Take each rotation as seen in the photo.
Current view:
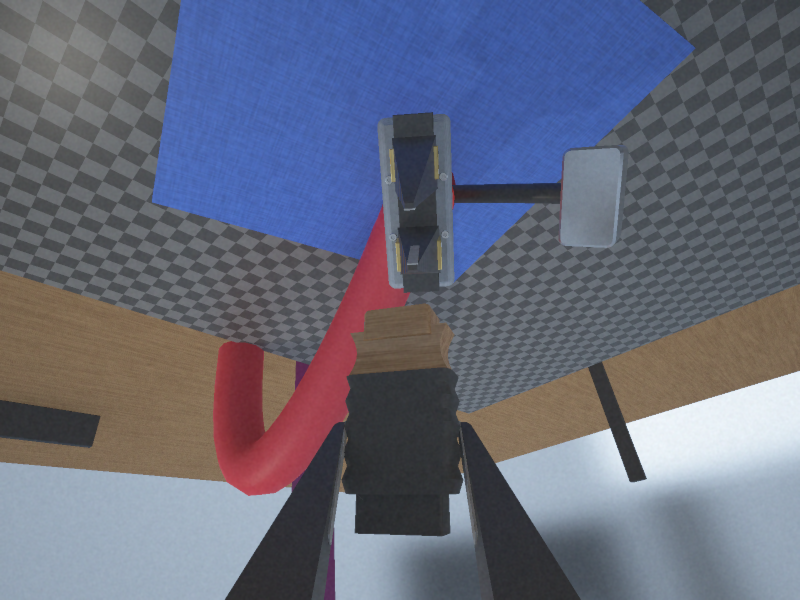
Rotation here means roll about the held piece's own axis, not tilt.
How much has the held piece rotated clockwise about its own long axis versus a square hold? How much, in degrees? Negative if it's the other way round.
-18
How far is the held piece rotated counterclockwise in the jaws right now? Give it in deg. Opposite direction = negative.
+18
